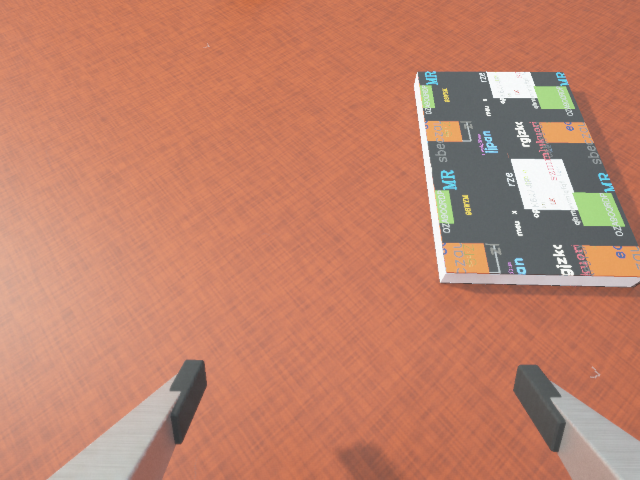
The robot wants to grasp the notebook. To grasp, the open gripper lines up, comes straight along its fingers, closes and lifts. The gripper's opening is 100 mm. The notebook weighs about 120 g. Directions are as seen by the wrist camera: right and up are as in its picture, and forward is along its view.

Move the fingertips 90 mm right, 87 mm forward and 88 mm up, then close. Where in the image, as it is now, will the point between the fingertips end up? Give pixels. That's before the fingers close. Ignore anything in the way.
[509, 159]

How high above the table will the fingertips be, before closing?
7 mm

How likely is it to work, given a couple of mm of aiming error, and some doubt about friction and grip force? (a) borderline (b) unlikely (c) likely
c
